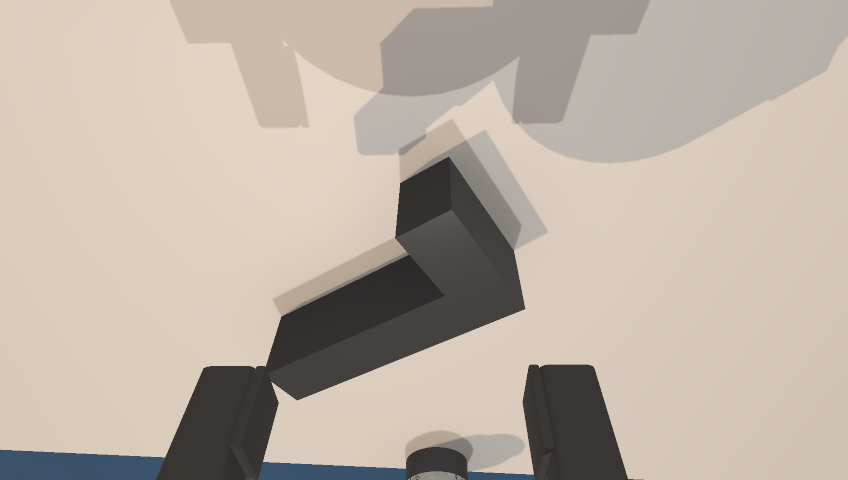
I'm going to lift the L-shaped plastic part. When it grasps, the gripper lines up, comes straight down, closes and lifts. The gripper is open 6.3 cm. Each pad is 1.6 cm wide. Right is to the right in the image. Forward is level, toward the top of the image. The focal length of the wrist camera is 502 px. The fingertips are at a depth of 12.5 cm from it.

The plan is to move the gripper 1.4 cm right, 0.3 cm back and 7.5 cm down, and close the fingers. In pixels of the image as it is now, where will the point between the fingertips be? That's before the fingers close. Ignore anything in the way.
(447, 216)

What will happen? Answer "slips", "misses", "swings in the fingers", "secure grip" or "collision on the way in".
secure grip
